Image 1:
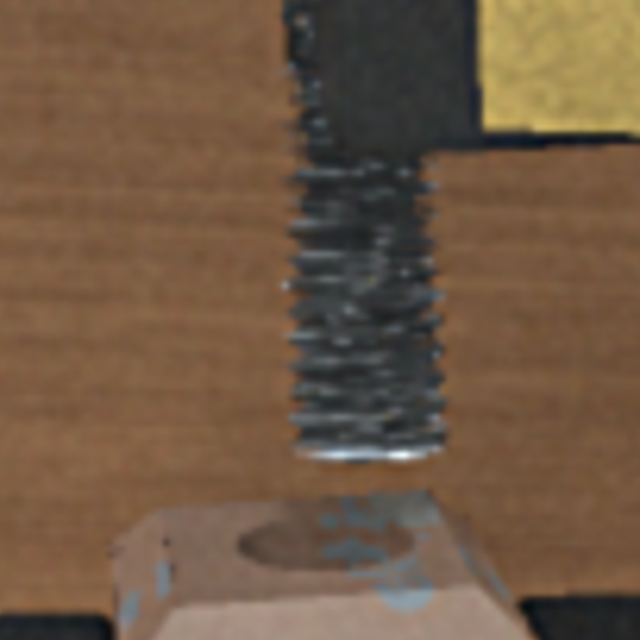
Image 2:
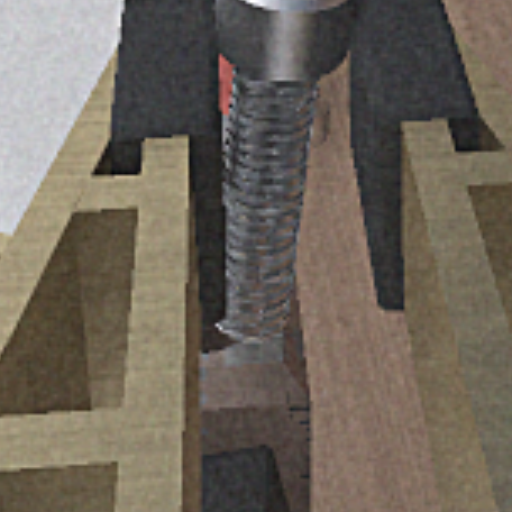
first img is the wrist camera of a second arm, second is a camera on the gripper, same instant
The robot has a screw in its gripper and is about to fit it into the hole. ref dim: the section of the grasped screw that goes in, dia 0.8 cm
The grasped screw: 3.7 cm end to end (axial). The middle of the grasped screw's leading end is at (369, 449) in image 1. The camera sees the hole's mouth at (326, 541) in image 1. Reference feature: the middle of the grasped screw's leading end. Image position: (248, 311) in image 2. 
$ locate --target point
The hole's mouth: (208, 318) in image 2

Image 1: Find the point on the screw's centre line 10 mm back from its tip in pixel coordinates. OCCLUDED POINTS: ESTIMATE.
(362, 240)

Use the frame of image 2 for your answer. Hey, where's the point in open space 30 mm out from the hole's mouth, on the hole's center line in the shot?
(199, 50)

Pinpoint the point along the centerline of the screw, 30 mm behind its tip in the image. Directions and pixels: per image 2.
(280, 38)

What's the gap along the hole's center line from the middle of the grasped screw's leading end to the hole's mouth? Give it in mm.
3.1 mm

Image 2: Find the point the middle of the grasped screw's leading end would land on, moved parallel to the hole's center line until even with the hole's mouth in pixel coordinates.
(249, 337)

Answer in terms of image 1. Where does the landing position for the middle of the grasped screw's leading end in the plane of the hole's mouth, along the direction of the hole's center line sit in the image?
(372, 512)

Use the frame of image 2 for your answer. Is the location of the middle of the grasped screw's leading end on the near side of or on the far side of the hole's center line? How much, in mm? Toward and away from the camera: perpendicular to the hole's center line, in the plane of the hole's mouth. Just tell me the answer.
near side, 2.6 mm

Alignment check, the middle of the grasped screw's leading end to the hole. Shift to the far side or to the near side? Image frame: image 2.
far side

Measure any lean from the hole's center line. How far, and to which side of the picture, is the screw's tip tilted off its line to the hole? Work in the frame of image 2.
6° to the left

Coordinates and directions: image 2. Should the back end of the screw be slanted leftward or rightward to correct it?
It should be slanted leftward.

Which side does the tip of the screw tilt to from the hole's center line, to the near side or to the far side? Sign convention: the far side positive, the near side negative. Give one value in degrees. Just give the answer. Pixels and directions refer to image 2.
1
